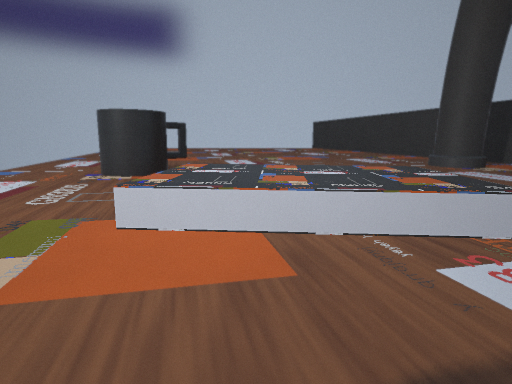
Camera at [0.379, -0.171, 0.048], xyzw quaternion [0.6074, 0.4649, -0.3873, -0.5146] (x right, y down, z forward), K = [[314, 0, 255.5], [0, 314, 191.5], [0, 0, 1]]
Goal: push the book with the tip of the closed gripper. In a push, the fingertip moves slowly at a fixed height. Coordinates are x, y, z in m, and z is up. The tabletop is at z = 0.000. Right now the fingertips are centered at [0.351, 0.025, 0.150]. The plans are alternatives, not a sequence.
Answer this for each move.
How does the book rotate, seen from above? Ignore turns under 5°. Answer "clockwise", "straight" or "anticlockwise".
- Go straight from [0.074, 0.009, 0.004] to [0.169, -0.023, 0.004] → clockwise
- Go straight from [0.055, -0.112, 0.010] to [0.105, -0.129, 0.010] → anticlockwise
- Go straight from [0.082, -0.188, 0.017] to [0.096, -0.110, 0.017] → clockwise
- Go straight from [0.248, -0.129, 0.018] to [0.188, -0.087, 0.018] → straight
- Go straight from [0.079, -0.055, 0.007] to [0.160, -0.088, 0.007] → anticlockwise
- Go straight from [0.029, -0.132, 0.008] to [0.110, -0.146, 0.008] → anticlockwise
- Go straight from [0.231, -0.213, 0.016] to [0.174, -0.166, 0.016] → clockwise
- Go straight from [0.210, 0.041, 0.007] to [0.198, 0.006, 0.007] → straight
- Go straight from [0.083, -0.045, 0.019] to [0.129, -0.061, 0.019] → straight
